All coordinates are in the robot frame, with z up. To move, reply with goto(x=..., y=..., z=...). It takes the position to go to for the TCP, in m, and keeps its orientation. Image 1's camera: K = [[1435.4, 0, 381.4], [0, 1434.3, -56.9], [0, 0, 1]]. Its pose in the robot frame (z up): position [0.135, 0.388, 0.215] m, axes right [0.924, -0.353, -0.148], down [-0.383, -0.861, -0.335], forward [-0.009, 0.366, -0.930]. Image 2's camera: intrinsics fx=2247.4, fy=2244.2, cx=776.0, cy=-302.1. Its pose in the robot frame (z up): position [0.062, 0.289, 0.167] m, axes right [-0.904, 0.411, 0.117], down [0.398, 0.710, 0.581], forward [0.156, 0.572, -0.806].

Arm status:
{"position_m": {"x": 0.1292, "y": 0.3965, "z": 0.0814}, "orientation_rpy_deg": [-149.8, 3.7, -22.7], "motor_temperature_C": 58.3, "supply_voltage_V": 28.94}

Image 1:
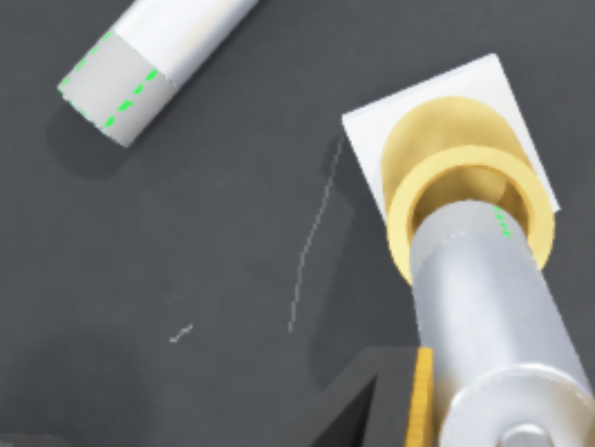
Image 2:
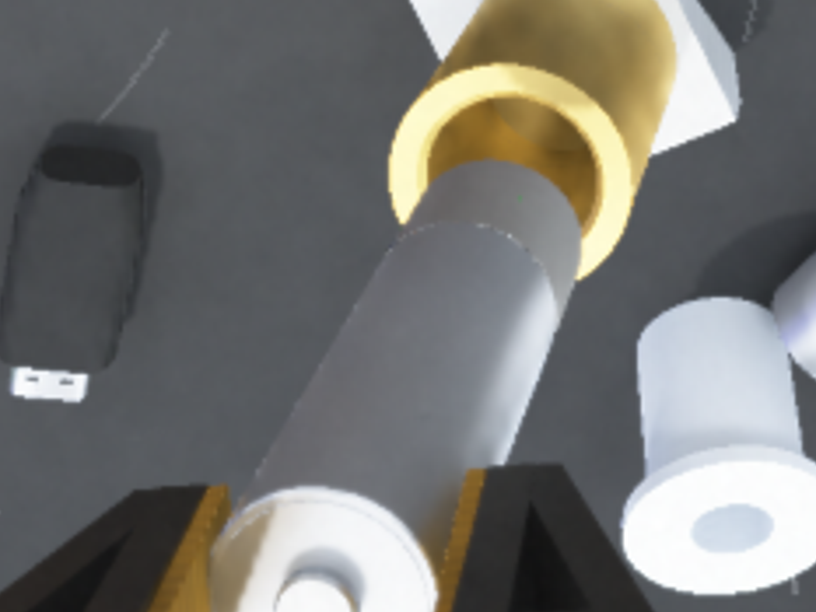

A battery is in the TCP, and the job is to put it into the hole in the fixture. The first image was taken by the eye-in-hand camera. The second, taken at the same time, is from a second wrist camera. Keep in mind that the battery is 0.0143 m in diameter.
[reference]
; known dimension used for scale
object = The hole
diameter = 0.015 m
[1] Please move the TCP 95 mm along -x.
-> goto(x=0.0342, y=0.3965, z=0.0814)
